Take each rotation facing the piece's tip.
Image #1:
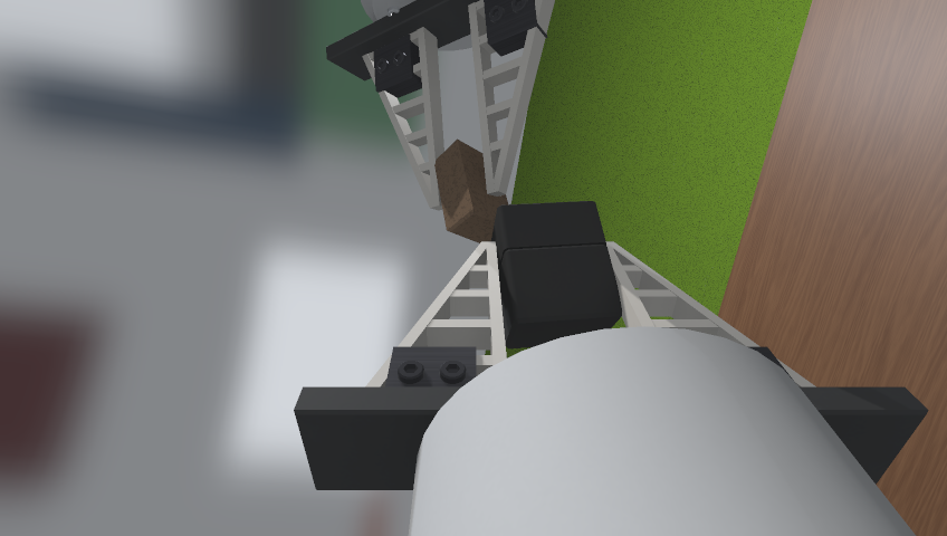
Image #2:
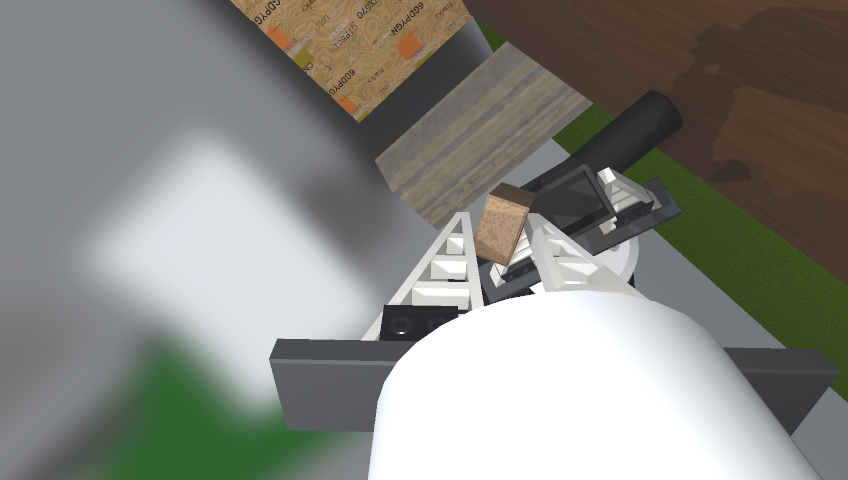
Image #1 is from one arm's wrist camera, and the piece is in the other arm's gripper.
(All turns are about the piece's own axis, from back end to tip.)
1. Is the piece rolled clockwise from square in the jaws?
no
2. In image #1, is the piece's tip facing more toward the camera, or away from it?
toward
